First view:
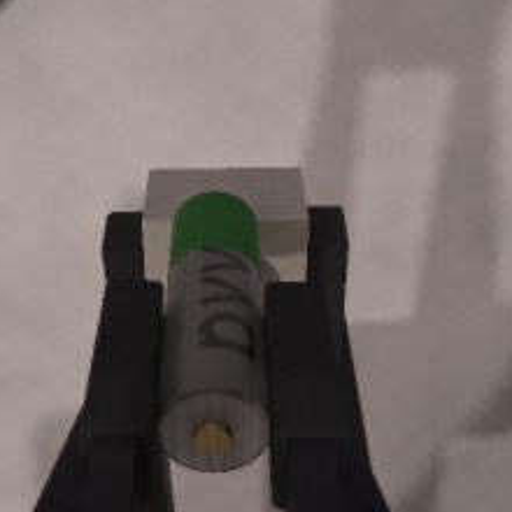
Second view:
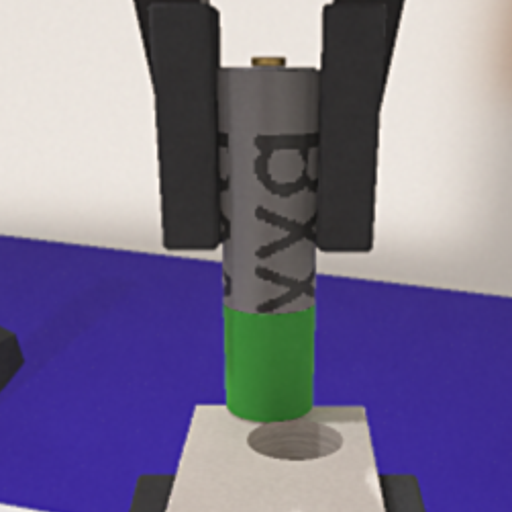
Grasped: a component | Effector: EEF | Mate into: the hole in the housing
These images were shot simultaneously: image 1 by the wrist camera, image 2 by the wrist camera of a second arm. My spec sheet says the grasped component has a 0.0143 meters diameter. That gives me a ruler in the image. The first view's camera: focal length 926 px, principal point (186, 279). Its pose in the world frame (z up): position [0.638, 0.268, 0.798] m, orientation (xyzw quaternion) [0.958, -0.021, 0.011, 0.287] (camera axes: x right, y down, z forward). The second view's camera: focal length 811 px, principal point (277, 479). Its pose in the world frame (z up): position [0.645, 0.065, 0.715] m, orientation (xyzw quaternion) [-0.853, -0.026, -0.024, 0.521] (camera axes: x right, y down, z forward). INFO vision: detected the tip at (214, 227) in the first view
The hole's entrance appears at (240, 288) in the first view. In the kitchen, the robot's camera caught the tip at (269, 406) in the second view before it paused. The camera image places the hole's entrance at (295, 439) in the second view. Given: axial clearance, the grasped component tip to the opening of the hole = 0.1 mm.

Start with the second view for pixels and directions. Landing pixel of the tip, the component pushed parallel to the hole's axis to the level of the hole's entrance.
(269, 407)
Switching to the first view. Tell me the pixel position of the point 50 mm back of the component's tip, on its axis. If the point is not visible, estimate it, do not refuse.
(212, 433)
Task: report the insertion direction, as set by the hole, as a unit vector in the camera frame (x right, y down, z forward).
[0.03, -0.55, 0.83]
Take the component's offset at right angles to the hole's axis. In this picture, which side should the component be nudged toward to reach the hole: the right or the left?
It should be nudged toward the right.
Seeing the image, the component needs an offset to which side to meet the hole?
The right
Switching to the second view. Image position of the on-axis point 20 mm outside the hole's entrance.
(296, 308)
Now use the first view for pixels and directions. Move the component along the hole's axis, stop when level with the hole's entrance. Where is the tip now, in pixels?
(214, 227)
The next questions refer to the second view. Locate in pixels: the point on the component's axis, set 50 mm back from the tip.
(268, 66)
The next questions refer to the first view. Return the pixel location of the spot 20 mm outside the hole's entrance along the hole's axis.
(242, 360)
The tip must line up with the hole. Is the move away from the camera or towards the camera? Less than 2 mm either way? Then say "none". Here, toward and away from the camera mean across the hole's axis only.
Away
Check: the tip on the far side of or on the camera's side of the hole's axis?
Camera's side
